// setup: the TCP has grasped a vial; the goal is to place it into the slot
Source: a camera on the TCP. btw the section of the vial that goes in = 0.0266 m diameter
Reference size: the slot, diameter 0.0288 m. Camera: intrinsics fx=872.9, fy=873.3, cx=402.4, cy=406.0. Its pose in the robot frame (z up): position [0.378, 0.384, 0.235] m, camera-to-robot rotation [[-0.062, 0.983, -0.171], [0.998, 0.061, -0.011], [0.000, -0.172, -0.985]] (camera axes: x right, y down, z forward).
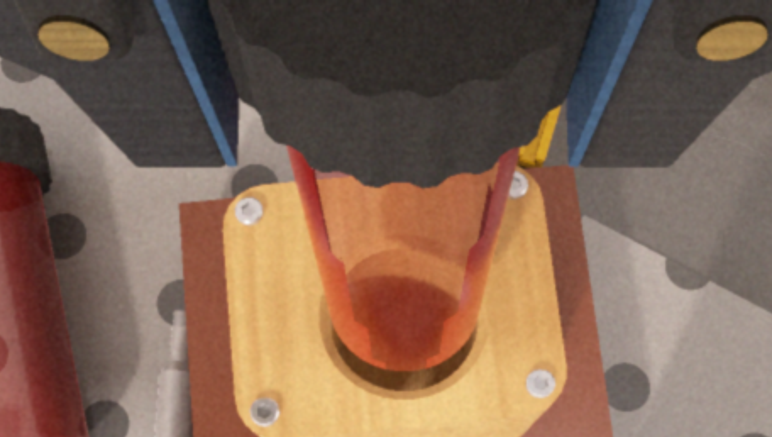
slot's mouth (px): (404, 315)
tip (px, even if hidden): (404, 299)
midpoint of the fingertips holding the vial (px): (402, 69)
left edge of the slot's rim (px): (329, 315)
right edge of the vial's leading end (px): (472, 299)
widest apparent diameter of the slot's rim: 150 px
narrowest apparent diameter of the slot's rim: 144 px
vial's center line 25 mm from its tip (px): (404, 241)
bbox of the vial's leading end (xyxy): [336, 236, 472, 365]
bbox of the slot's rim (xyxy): [329, 244, 479, 389]
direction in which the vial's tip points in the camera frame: [0.00, 0.22, 0.97]
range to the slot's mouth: 16.8 cm
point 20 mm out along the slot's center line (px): (404, 283)
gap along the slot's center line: 14.3 mm
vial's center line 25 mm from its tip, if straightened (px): (404, 249)
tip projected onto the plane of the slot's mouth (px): (404, 321)
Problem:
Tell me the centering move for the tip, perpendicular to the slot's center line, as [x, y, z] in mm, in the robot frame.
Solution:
[-1.1, -0.1, 0.0]
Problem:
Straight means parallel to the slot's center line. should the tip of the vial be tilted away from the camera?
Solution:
yes
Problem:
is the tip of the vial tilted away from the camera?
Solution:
no
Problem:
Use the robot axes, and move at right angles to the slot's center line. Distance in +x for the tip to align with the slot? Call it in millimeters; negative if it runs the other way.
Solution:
-1.1
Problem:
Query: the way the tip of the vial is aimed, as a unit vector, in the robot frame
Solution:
[0.05, 0.01, -1.00]
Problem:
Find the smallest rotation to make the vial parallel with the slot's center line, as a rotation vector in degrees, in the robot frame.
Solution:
[0, 3, 0]
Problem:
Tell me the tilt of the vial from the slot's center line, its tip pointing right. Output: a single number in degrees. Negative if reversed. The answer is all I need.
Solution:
0.2
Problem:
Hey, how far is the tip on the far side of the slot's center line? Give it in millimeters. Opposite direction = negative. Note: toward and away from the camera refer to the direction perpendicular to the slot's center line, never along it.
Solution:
-1.1
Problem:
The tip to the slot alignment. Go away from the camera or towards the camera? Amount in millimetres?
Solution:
1.1 mm away
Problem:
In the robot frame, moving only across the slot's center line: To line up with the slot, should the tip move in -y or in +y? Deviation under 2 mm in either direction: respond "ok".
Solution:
ok
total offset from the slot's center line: 1.1 mm
